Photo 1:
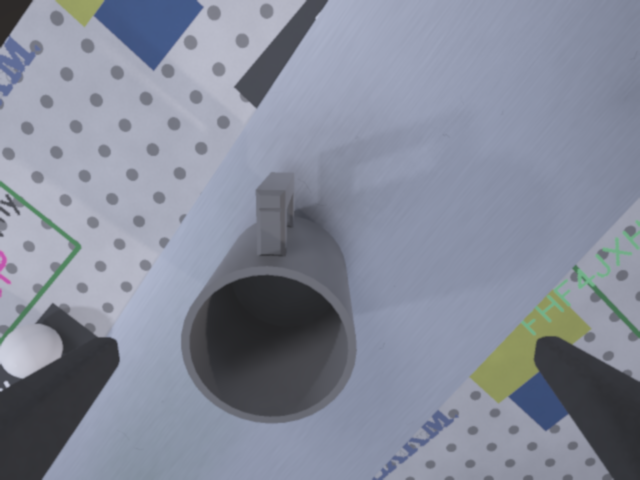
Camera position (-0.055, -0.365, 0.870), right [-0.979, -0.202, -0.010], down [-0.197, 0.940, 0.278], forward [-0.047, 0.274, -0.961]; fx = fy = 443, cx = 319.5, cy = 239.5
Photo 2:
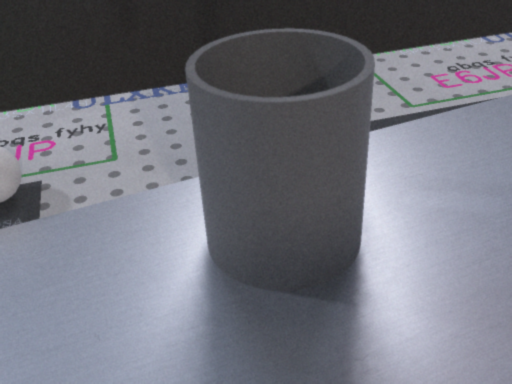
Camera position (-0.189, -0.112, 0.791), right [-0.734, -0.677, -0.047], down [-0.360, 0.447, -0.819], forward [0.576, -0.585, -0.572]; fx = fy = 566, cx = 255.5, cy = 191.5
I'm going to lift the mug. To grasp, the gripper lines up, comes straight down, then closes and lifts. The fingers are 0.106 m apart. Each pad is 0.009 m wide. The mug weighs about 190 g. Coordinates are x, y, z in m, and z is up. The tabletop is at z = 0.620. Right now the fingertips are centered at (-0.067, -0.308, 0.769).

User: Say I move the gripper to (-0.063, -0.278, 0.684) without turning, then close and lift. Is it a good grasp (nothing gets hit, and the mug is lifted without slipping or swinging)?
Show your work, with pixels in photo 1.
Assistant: Open fingertips: (188, 309) and (419, 308)
Their height above the table: 0.064 m
Way in: clear.
The fingers overlap it by 0.023 m from their tips.
Width at the pads: 0.071 m
Once gripped, the pads press on it head-on.
Weight: about 190 g
Center of mass: (280, 288), 0.001 m horizontally from the middle of where it's gripped
The pads can hold that.
Answer: Yes.
